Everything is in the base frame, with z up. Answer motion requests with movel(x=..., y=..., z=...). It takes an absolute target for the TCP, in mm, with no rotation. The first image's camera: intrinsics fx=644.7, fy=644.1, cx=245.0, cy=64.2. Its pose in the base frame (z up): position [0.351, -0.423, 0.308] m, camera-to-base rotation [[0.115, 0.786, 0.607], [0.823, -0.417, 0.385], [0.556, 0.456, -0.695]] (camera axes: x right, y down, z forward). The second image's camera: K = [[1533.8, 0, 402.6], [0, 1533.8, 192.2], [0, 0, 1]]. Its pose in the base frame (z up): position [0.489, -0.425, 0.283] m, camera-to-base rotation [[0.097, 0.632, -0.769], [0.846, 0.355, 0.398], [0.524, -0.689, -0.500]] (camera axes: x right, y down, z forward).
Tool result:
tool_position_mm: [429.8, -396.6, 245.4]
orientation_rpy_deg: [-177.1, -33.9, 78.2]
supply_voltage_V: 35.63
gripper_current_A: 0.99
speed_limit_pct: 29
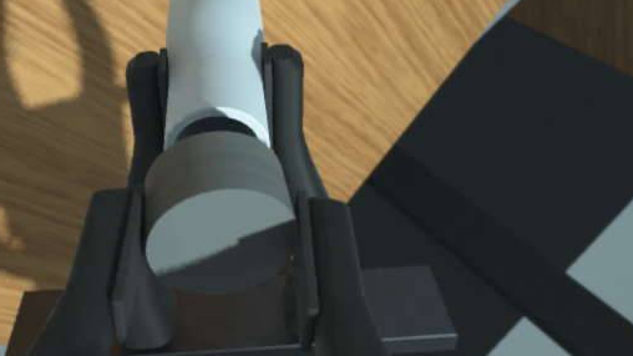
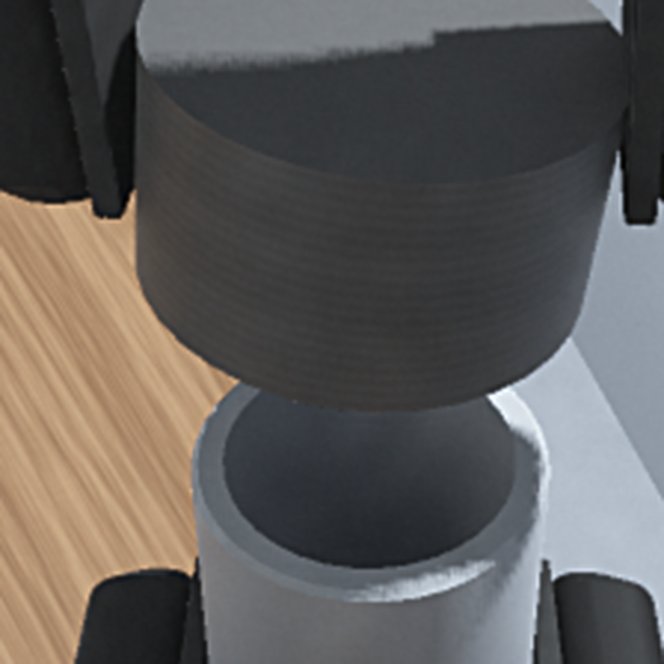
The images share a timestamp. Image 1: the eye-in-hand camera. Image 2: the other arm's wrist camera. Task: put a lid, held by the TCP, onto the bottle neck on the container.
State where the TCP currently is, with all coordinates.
[429.8, -396.6, 245.4]
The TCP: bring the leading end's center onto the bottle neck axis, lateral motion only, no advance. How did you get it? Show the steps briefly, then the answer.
Now at [429.8, -396.6, 245.4]
Move by [2.7, 0.1, 0.3]
x: 429.8 + 2.7 = 432.5
y: -396.6 + 0.1 = -396.5
z: 245.4 + 0.3 = 245.7
So: movel(x=432.5, y=-396.5, z=245.7)
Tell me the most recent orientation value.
[-177.1, -33.9, 78.2]
